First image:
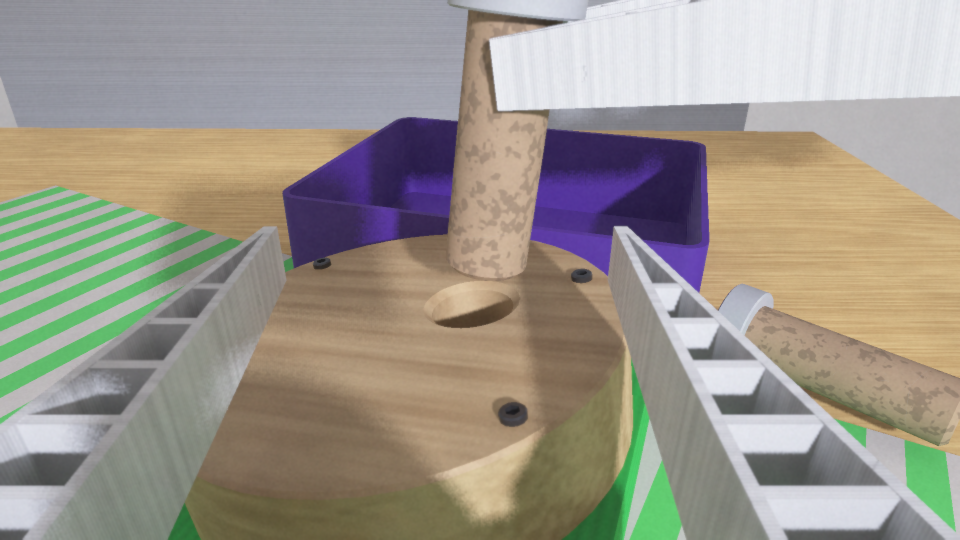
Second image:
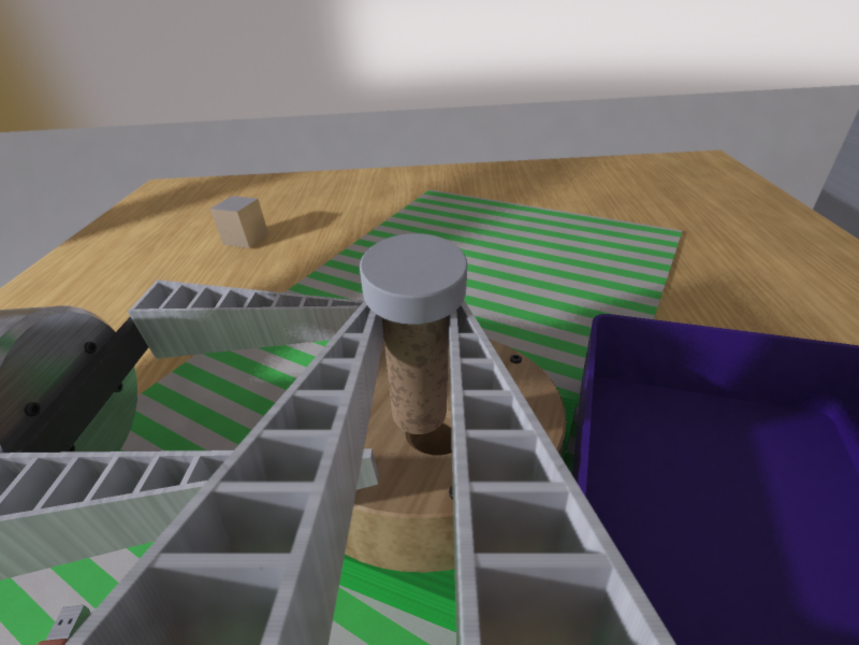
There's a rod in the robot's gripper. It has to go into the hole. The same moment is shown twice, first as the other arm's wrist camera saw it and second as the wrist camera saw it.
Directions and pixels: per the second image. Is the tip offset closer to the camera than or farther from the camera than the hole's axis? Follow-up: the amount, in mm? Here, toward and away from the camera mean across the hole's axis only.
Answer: 5.3 mm closer
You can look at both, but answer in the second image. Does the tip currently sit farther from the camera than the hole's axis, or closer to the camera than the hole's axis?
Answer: Closer
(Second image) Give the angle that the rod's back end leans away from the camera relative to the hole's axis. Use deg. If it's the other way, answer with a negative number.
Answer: -14
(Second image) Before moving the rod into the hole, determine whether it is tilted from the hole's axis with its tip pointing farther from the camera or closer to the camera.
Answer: Farther
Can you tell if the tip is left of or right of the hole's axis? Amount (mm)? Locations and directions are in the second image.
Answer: 7.2 mm left
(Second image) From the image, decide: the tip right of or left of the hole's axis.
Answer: Left
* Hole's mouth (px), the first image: [471, 302]
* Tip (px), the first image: [485, 266]
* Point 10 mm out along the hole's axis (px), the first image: [466, 270]
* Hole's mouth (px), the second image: [438, 430]
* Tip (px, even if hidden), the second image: [419, 413]
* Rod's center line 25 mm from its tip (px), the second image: [417, 370]
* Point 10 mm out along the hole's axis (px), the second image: [437, 411]
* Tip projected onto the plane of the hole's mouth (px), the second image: [420, 440]
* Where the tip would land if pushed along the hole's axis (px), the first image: [491, 313]
